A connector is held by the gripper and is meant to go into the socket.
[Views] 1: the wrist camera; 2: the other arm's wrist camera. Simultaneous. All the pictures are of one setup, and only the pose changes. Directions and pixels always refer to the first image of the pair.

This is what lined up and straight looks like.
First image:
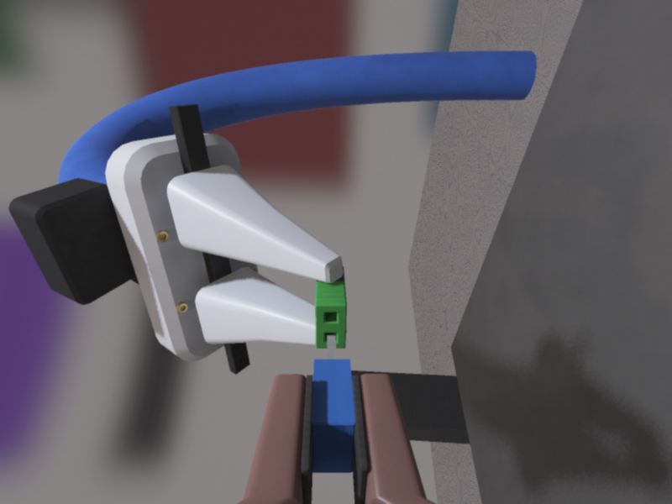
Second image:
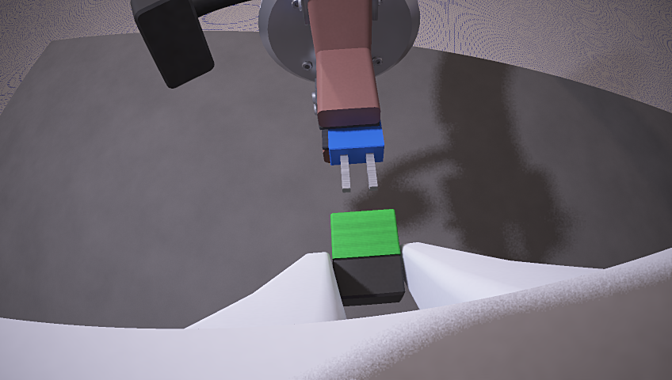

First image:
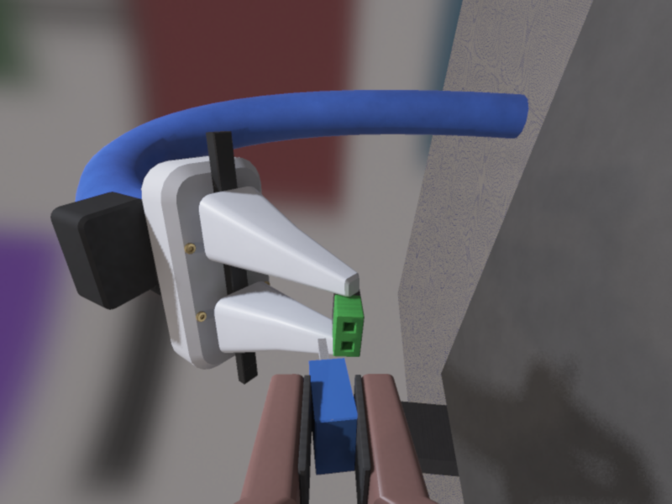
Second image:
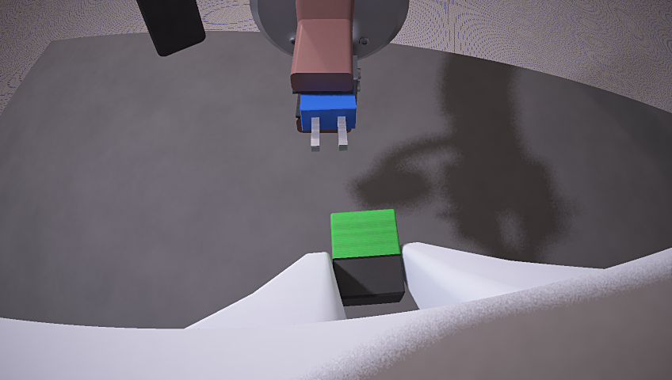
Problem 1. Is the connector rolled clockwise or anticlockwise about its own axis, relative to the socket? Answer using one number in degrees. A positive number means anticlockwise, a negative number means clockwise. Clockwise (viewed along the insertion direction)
3
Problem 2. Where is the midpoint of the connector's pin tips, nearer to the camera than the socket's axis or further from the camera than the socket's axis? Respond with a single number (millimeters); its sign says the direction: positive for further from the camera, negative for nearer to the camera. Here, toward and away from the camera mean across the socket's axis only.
-8.9
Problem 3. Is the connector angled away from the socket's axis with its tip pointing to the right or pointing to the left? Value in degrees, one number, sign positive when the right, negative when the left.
-6
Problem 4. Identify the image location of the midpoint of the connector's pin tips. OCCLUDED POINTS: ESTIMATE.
[321, 352]

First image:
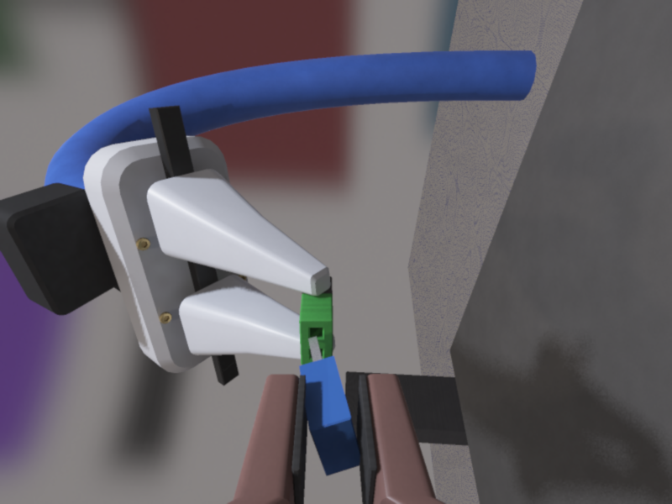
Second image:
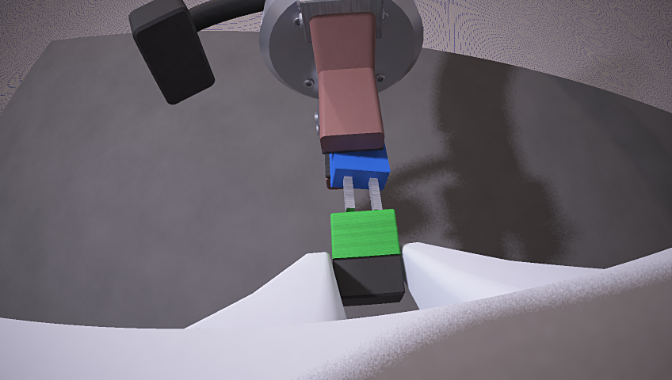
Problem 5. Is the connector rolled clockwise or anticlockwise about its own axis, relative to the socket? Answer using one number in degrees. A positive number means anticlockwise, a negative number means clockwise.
12
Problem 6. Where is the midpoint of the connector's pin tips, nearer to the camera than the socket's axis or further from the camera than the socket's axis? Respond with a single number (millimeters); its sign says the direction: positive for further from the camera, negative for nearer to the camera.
0.6
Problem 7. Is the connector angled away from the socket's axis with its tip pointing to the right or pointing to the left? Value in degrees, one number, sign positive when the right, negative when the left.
-10
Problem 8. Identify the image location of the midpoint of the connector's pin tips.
[316, 350]

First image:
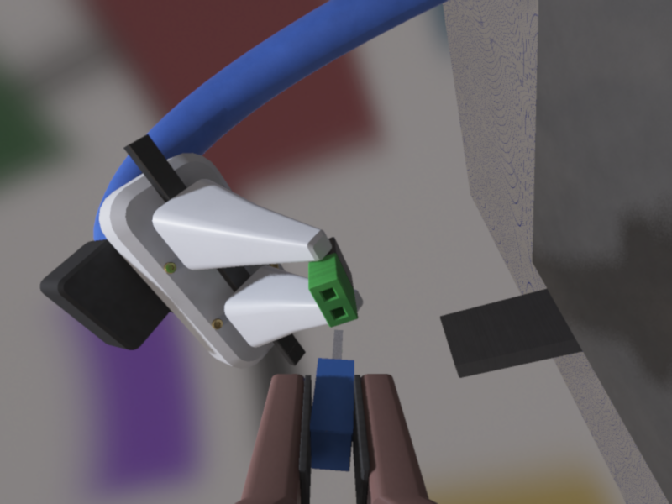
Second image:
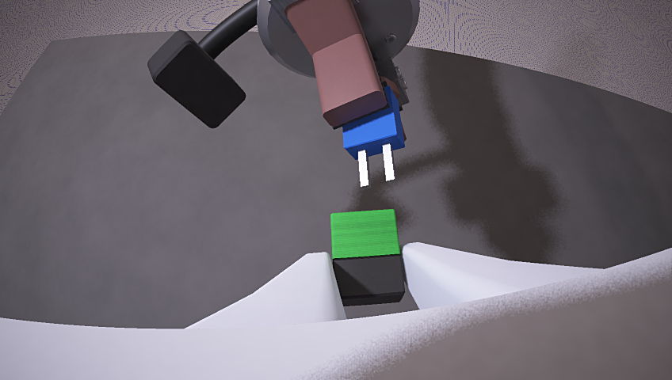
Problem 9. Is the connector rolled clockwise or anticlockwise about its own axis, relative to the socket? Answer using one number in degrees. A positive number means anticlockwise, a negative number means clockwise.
-23
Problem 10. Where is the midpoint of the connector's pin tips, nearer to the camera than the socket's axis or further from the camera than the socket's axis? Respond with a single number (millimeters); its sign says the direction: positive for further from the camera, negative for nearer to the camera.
5.7
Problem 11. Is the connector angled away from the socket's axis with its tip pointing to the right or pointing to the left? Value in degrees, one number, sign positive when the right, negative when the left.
7
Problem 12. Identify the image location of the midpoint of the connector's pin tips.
[338, 342]

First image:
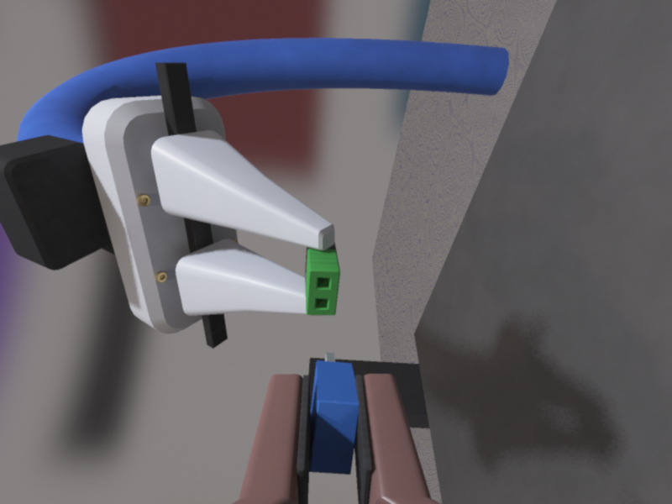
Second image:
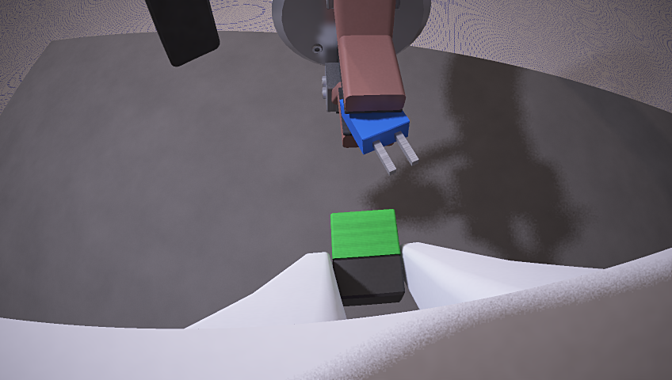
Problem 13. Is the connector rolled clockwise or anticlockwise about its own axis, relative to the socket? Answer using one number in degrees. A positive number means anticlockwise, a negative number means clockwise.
-3
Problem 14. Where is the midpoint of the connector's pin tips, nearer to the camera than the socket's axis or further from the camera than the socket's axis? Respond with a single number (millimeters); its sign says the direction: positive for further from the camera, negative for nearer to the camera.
14.6
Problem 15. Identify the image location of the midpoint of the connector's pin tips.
[328, 369]

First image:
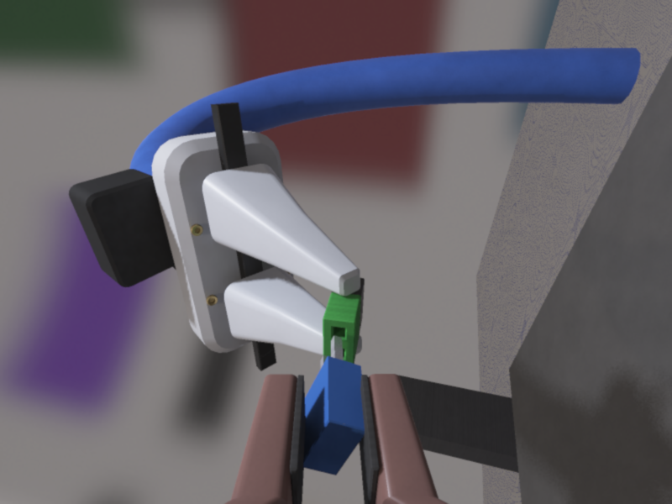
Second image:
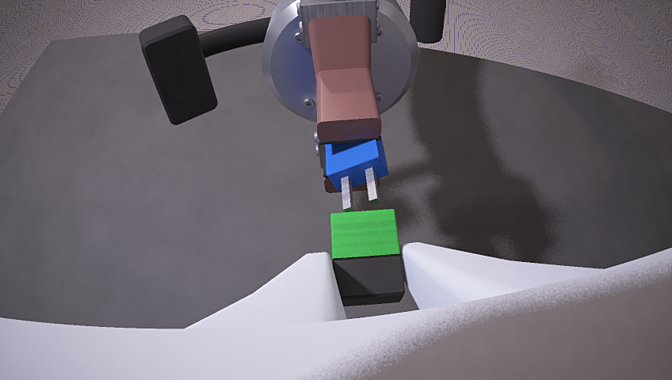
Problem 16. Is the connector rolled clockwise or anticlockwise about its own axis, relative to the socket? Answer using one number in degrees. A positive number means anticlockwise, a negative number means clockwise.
-22
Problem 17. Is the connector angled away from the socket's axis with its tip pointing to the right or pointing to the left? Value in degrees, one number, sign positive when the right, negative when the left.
-11
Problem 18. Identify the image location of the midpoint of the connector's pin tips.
[330, 349]
